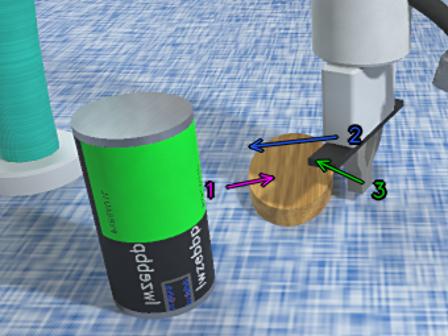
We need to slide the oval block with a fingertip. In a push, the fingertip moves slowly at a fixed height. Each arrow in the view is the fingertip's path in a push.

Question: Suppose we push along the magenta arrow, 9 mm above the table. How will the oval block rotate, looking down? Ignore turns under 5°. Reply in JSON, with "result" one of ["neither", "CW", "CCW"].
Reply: {"result": "neither"}

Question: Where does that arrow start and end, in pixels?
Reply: From [227, 187] to [272, 178]
